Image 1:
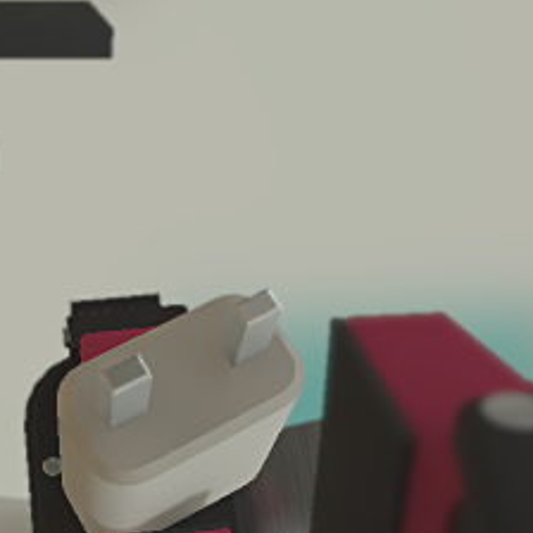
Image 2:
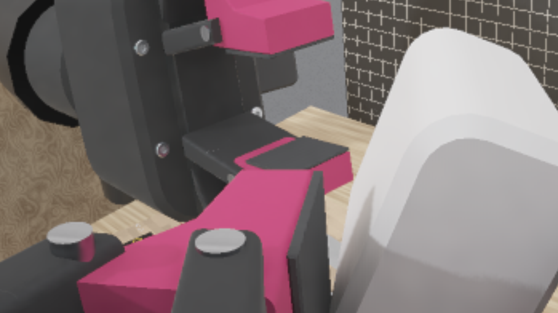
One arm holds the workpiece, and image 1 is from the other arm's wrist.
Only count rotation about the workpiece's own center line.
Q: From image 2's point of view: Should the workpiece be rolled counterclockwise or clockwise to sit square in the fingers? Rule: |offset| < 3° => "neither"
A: counterclockwise
